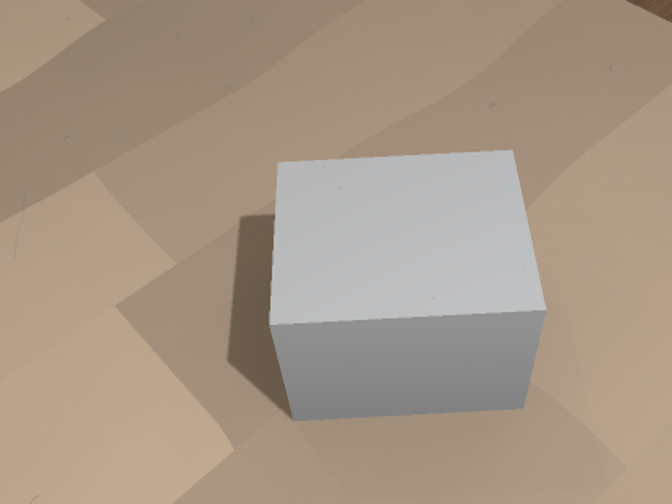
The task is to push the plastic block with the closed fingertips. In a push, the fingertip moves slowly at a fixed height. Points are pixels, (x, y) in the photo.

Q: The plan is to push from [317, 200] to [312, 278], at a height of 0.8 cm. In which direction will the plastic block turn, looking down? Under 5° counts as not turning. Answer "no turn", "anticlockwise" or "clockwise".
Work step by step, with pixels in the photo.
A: In the photo, it goes mostly down.
The center of mass is at [402, 286]. Projected to the push's height, it's at [402, 315].
The push's line passes left of the center of mass.
Pushing down, left of the center of mass, turns it counterclockwise.
Answer: anticlockwise
